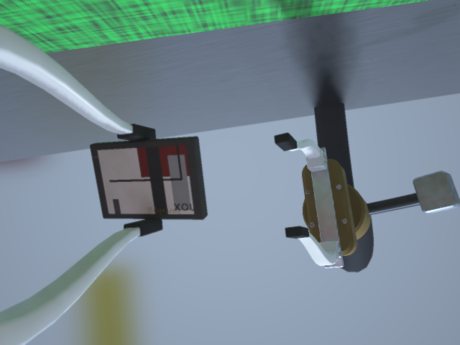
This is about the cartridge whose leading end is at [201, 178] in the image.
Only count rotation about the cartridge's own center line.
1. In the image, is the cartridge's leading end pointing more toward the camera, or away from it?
Toward
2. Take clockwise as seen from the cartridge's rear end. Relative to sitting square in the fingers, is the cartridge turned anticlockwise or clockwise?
Clockwise
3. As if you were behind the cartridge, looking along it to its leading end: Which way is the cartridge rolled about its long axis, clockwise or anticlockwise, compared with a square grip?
Clockwise
